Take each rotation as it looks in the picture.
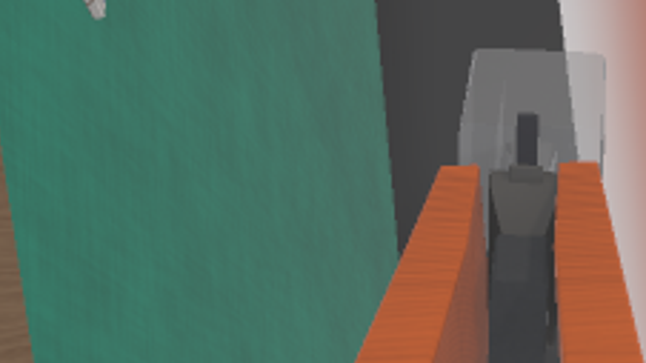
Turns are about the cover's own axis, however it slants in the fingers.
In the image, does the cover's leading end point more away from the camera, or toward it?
away

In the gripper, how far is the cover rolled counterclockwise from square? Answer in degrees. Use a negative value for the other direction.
-5

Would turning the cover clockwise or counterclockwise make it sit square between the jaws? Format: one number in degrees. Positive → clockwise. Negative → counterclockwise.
-5
